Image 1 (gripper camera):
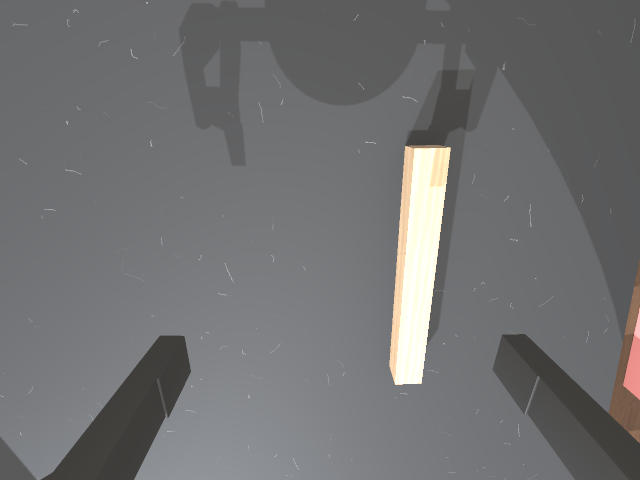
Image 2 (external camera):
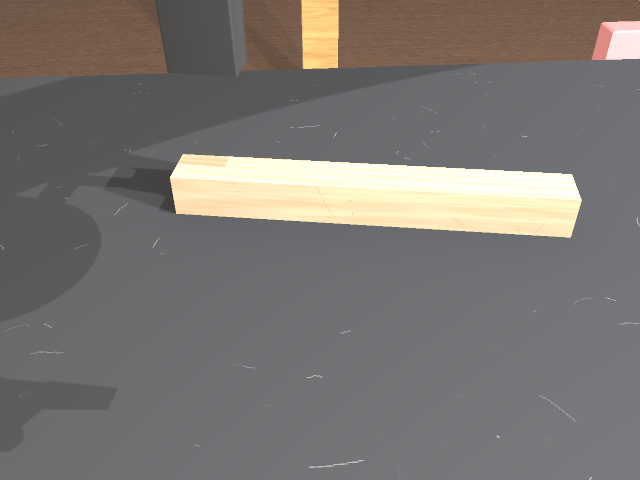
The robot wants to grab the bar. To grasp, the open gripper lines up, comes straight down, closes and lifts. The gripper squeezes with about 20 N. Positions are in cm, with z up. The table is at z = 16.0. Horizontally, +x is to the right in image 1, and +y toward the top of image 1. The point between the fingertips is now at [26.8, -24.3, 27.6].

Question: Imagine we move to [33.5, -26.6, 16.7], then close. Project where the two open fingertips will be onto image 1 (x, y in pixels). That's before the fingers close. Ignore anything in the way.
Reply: [350, 267] and [498, 267]

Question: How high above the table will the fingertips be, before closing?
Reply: 0.7 cm

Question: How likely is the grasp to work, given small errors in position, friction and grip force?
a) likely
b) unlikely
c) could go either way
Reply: a

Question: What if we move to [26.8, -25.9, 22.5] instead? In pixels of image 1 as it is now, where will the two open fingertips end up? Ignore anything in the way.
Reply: [231, 307] and [435, 307]

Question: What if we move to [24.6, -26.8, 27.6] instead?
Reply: [139, 408] and [425, 406]

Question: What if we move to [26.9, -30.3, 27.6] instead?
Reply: [214, 471] and [469, 468]
